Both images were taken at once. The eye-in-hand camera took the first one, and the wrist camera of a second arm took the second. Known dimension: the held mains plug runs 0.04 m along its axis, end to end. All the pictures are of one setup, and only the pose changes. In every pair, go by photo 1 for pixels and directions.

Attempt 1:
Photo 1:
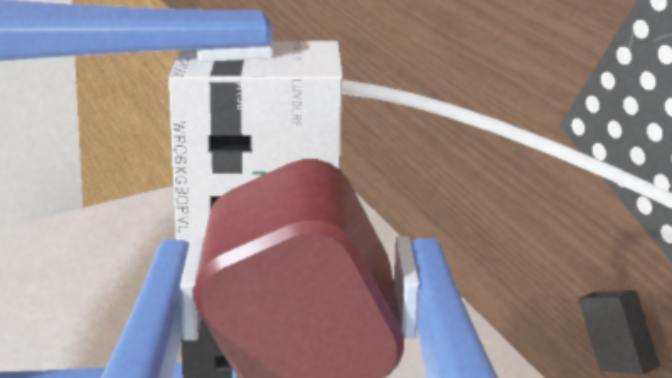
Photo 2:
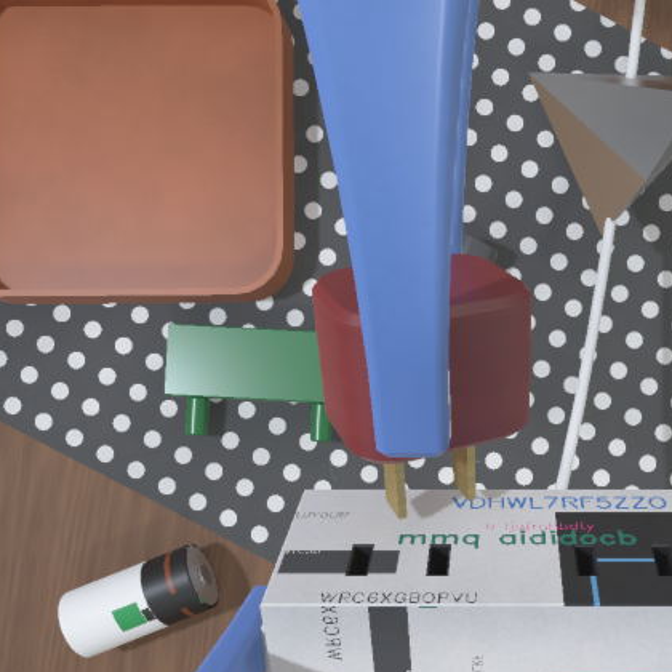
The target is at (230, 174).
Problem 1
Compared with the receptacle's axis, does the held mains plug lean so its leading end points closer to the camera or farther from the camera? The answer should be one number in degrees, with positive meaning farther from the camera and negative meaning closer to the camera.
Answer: 0
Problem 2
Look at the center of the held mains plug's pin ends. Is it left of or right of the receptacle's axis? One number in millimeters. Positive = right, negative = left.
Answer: 13.7
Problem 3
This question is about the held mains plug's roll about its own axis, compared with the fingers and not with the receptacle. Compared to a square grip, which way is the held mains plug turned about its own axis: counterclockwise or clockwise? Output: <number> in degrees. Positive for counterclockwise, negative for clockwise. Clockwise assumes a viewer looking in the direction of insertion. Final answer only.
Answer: 26
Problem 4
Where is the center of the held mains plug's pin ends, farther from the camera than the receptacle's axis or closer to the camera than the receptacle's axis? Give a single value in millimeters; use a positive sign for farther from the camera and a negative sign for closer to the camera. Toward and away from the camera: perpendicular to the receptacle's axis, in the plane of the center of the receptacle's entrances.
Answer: 3.0
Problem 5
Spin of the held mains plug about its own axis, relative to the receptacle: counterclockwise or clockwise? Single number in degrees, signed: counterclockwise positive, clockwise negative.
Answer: 26
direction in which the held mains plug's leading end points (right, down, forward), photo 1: [-0.02, -0.30, 0.95]

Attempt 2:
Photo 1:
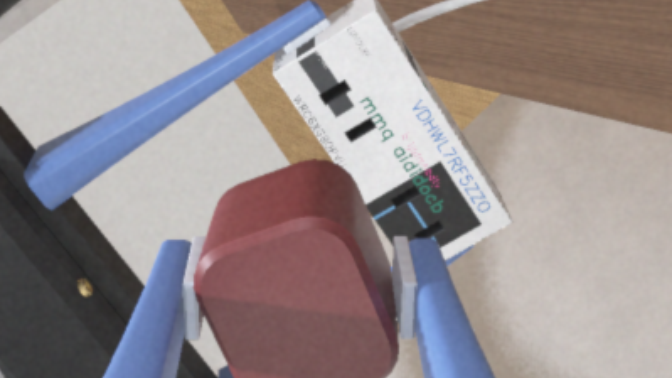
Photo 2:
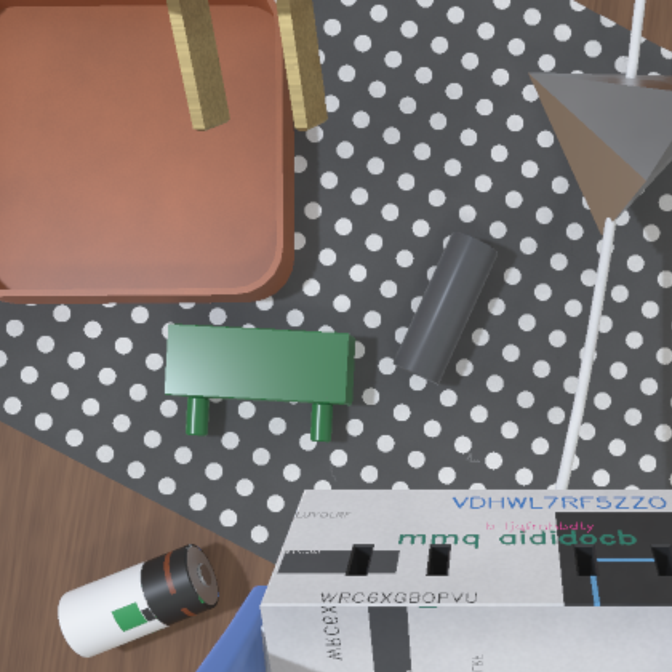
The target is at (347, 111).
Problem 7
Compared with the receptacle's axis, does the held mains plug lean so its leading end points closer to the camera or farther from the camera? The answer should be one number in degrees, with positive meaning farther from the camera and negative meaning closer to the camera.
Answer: 1
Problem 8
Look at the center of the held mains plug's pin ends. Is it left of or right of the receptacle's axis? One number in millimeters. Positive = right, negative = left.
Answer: -10.0
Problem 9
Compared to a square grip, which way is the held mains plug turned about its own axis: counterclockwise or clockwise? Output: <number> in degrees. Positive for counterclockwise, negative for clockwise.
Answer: 22
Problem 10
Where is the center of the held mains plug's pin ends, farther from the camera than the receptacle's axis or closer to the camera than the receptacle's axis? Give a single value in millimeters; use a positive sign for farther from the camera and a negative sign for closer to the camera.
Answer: -8.0
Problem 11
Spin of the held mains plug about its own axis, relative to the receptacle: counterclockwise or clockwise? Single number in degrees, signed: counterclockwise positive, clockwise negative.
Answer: -11
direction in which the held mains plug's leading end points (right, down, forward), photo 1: [0.03, -0.27, 0.96]

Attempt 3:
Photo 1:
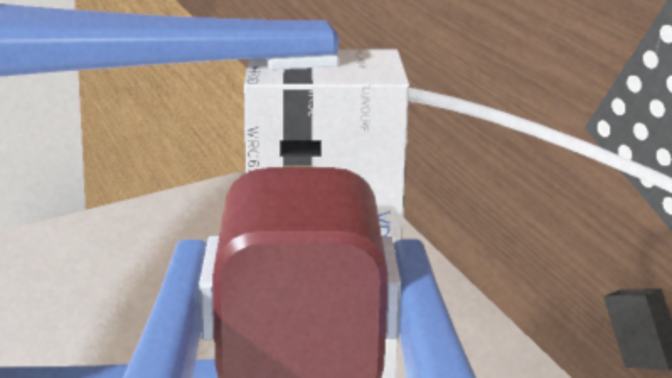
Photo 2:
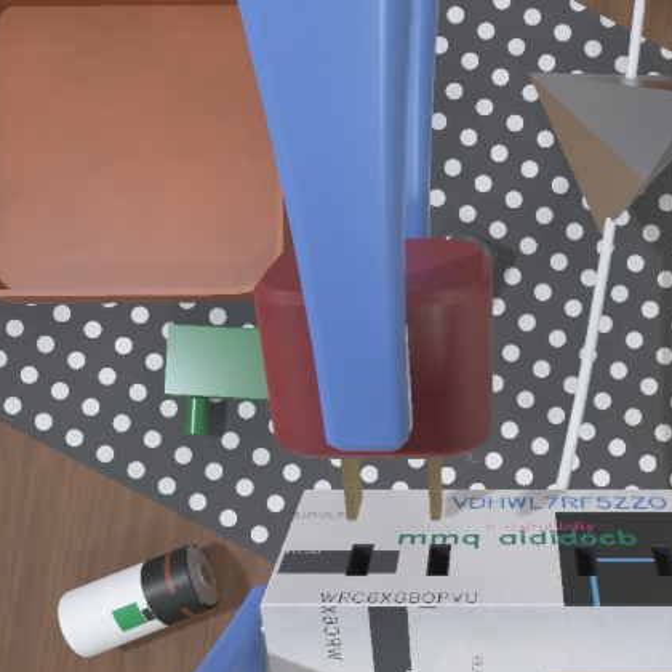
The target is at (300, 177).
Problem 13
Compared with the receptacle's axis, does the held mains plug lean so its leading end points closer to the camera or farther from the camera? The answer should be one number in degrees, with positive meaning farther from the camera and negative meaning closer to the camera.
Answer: 0
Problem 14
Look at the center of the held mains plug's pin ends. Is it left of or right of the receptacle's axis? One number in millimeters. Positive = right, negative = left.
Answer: 0.0
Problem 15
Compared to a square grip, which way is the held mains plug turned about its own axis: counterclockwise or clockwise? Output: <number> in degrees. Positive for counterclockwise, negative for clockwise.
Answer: 0
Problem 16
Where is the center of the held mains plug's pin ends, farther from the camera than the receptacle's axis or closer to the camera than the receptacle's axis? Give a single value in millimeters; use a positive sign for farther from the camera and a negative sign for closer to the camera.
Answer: 0.0
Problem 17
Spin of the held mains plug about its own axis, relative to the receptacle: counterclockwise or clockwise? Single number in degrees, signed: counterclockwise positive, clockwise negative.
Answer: 0
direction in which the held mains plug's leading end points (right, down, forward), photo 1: [-0.02, -0.30, 0.95]
